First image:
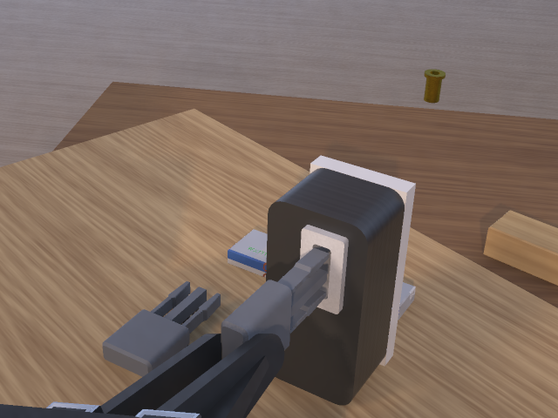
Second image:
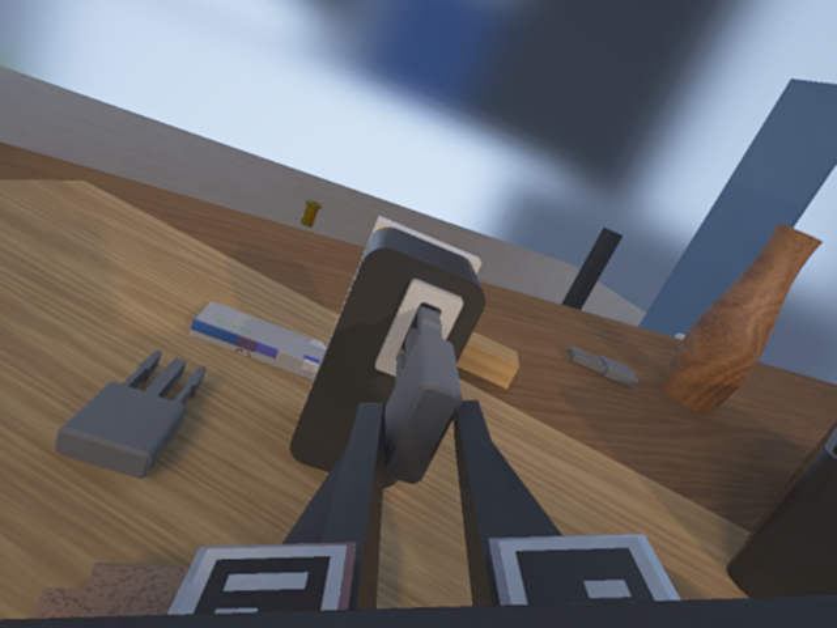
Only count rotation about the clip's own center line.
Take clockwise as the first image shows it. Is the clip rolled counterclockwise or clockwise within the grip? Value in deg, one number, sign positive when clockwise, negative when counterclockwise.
+24.5
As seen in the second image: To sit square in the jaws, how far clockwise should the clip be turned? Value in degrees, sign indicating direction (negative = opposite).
-24.5
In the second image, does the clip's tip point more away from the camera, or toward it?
away
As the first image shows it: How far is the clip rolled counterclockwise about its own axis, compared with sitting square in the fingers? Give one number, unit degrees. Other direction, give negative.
-24.5
